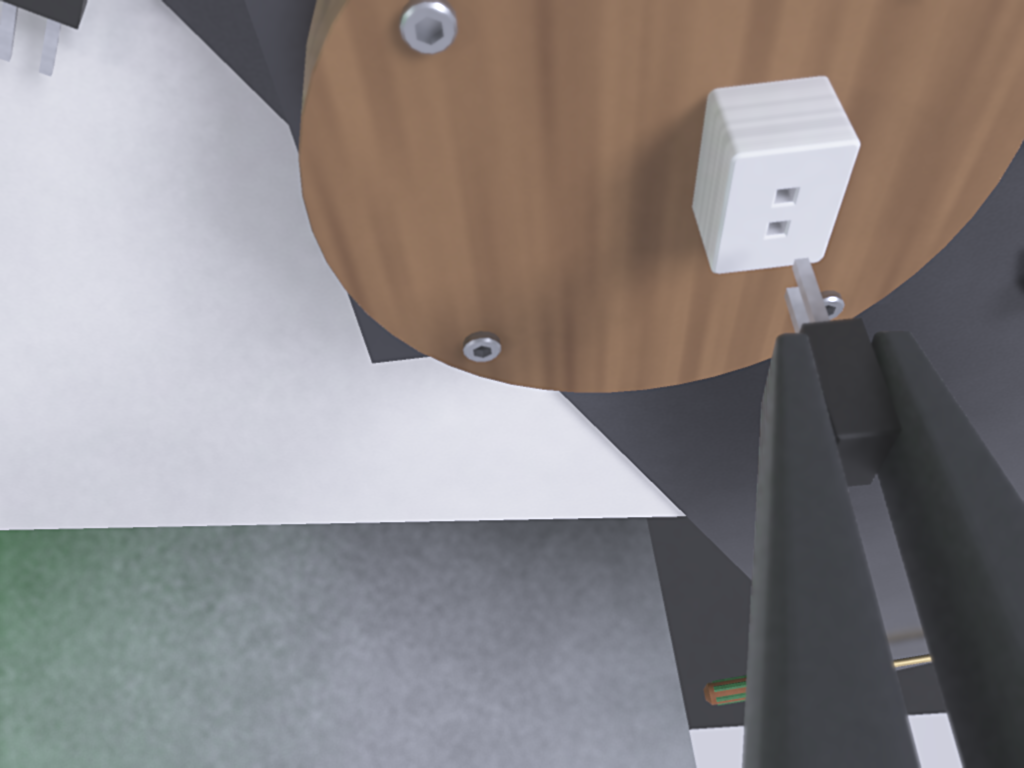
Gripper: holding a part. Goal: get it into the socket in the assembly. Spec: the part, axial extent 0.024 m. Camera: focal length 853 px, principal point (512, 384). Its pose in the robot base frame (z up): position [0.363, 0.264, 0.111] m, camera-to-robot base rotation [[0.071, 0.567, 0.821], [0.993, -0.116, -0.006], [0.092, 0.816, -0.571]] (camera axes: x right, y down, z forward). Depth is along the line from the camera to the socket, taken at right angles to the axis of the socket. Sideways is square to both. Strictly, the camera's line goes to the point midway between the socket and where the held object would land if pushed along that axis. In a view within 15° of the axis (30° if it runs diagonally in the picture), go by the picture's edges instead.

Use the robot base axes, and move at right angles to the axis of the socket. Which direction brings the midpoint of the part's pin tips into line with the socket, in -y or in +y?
-y

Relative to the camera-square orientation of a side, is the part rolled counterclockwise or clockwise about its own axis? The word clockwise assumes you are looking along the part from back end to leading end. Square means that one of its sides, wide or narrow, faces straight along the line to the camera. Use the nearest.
Clockwise

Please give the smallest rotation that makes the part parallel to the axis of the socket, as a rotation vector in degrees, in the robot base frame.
[-2, -1, 0]

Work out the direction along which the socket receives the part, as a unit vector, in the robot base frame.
[0.00, 0.00, -1.00]

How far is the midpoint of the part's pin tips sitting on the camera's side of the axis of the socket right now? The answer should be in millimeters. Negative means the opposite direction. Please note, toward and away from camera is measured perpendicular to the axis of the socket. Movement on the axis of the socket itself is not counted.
-4.6

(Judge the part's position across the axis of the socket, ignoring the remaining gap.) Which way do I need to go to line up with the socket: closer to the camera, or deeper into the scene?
Closer to the camera.

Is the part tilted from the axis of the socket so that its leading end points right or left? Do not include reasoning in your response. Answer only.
Right

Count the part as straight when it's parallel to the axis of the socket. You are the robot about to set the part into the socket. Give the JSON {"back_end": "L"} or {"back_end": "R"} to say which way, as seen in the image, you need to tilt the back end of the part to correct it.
{"back_end": "R"}

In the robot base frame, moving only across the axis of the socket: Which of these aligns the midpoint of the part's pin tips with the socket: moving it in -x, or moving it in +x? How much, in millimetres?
4.6 mm -x

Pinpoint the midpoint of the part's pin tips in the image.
(796, 277)

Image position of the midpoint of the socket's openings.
(781, 214)

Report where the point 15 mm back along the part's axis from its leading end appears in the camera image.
(830, 385)

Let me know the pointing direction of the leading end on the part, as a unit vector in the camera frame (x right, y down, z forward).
[-0.06, -0.83, 0.56]

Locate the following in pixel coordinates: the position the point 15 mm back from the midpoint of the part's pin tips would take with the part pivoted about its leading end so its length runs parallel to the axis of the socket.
(836, 383)

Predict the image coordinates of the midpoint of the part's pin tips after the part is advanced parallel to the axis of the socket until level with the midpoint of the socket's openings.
(782, 241)
